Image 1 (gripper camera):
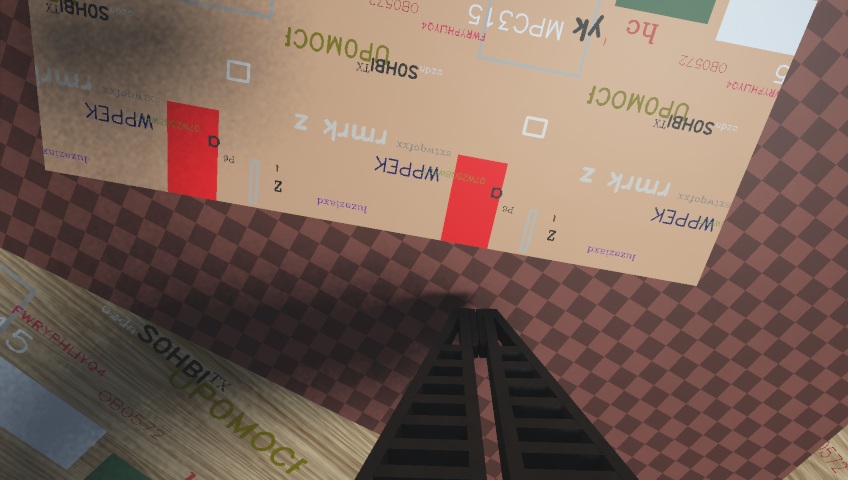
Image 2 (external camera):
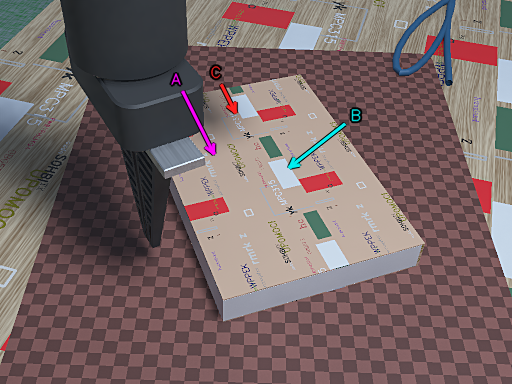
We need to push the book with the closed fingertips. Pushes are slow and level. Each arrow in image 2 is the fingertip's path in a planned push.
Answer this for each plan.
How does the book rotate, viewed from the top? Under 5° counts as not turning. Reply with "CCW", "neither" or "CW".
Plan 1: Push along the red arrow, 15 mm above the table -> neither
